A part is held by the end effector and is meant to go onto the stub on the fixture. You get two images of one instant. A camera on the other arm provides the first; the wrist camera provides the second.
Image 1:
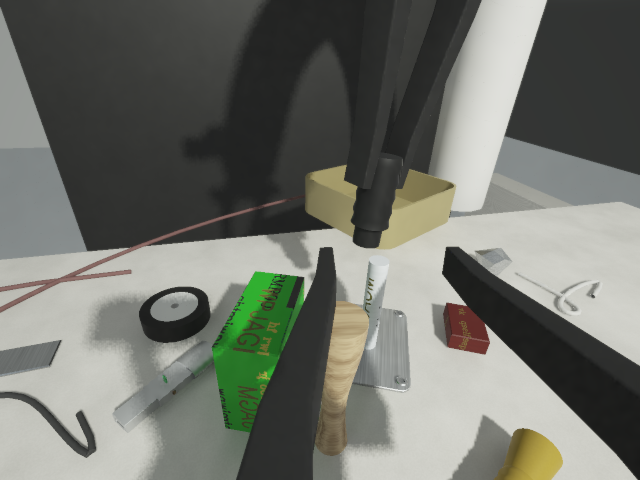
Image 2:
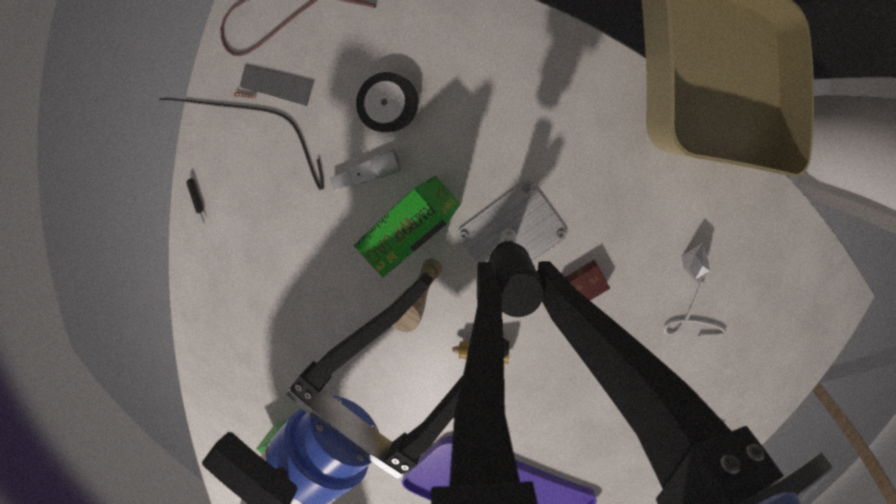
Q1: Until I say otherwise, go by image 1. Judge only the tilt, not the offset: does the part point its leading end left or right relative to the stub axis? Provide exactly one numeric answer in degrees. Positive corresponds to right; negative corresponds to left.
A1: -4
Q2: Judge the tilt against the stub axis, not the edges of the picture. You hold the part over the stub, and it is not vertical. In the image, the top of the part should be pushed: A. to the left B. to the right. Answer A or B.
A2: A
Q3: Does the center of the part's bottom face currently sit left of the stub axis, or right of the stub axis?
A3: Left
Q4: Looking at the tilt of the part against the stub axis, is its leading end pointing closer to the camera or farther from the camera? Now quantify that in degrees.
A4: 6° closer
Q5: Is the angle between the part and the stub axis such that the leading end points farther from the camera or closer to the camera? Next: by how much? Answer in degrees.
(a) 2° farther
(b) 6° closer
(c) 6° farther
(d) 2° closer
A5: b
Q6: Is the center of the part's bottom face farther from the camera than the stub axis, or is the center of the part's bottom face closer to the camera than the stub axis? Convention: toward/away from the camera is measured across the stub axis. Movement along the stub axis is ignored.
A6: Farther
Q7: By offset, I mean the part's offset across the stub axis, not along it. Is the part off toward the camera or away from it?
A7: away
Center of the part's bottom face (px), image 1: (365, 242)
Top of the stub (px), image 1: (379, 260)
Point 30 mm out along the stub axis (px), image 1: (386, 210)
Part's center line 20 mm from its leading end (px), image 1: (372, 209)
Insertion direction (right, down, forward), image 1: [-0.04, 0.87, 0.48]
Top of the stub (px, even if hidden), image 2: (506, 269)
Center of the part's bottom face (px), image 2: (507, 254)
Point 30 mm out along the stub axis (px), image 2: (504, 293)
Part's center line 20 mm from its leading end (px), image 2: (511, 268)
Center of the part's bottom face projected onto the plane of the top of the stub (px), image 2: (507, 250)
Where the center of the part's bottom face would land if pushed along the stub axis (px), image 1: (364, 252)
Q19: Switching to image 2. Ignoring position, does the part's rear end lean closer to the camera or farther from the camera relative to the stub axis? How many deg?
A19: 1° closer
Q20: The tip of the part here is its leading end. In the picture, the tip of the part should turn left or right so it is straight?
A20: right
